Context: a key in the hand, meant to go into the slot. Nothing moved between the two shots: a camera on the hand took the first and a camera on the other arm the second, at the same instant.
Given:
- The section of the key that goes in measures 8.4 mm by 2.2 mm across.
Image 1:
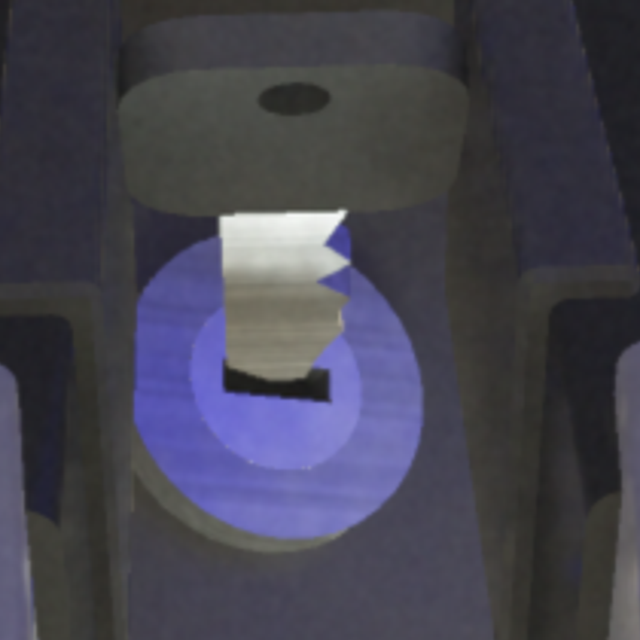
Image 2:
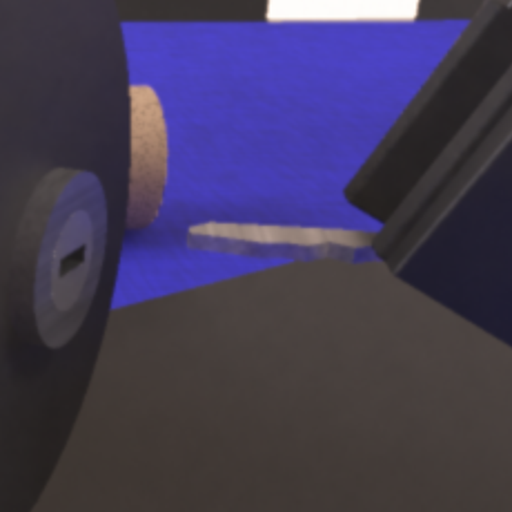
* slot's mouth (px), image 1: (277, 380)
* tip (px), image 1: (285, 364)
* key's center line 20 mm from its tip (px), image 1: (288, 255)
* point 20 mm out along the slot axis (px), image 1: (382, 288)
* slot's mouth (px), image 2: (72, 260)
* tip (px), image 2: (188, 238)
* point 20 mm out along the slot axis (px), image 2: (210, 285)
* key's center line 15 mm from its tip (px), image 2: (302, 244)
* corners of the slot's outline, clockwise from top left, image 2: (59, 259), (85, 242), (83, 261), (58, 279)
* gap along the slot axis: 14.6 mm
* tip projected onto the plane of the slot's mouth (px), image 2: (89, 221)
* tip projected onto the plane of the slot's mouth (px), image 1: (213, 427)
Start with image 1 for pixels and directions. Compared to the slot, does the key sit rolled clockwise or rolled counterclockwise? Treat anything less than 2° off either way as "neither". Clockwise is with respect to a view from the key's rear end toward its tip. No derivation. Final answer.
neither
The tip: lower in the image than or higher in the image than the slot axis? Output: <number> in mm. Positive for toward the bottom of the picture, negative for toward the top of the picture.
+4.6
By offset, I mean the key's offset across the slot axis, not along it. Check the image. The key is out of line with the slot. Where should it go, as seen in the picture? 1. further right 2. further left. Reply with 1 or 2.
1
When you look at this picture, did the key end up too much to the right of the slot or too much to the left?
left
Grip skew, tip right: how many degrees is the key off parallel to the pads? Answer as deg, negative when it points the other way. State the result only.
0
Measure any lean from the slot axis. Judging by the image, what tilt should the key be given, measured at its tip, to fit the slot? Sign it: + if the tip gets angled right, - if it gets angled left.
-22°
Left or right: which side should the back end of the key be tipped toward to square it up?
Right
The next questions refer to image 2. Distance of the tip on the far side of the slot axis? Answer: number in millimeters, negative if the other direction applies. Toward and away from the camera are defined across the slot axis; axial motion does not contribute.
+3.8
